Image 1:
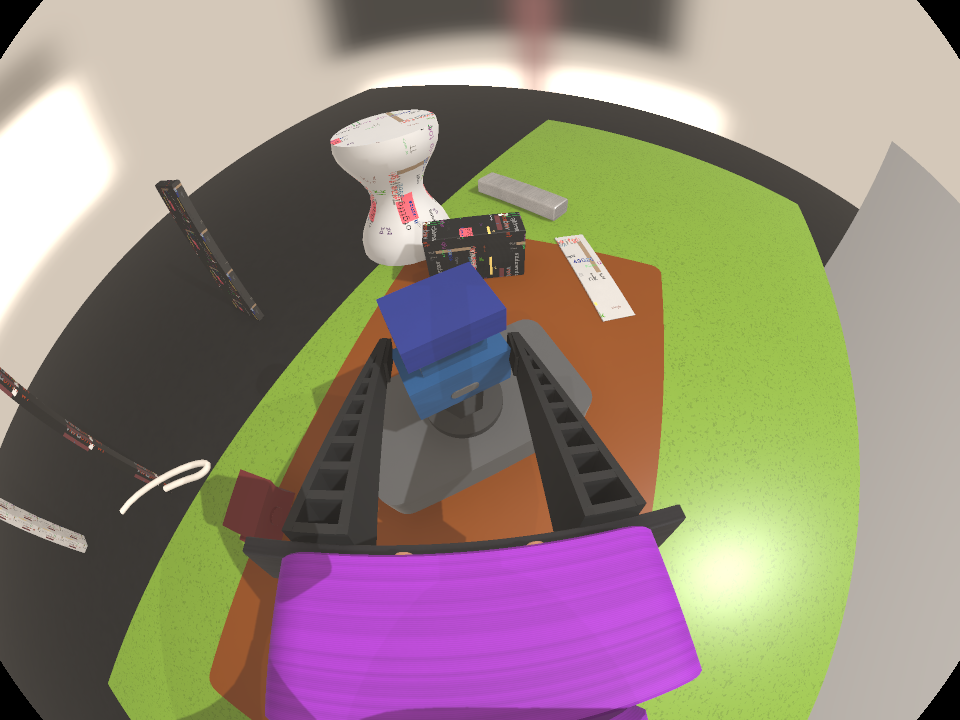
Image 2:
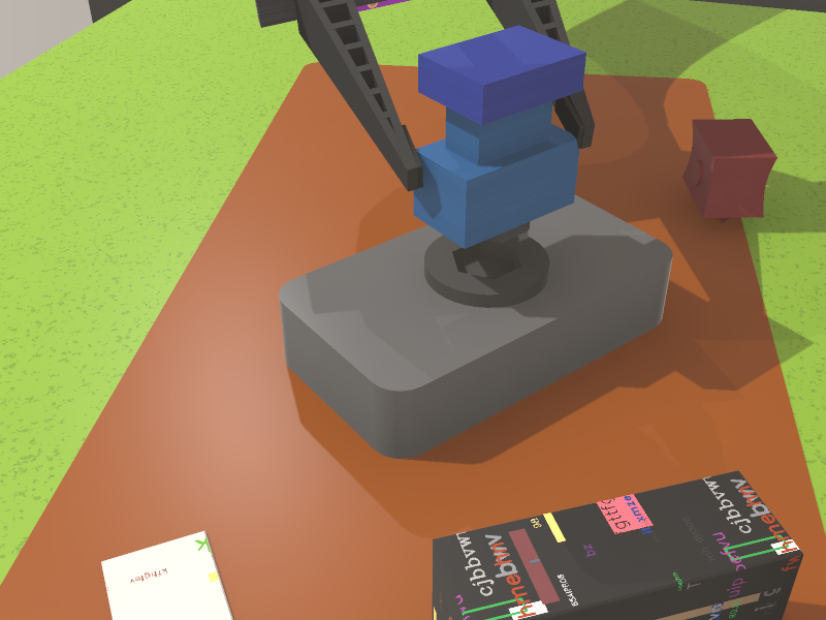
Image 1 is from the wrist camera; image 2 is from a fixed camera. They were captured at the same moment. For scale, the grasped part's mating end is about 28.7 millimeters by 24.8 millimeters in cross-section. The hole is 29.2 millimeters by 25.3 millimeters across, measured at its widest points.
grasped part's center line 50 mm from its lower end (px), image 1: (444, 330)
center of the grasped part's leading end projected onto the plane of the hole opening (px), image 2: (492, 259)
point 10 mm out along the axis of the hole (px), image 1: (461, 389)
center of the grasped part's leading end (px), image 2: (493, 224)
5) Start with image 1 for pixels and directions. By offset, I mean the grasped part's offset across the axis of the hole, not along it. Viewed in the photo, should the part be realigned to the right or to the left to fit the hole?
Right
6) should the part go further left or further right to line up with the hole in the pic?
further right
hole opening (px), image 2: (486, 259)
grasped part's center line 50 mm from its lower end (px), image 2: (499, 103)
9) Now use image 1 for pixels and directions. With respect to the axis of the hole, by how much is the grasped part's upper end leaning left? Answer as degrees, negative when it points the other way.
0.2
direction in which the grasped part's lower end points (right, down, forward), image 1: [0.06, 0.55, 0.83]
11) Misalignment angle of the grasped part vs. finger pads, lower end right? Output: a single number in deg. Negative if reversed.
6.7
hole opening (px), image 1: (462, 397)
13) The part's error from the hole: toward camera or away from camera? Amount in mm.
Away from camera, 1.1 mm.
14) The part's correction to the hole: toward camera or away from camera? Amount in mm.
Toward camera, 1.1 mm.
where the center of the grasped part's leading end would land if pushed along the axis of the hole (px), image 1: (459, 396)
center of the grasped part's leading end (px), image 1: (456, 383)
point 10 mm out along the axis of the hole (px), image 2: (487, 237)
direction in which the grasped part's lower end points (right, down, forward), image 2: [0.01, 0.82, 0.58]
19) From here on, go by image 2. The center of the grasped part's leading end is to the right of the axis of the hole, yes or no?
yes
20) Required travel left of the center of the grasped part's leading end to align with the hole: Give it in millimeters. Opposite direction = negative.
2.1
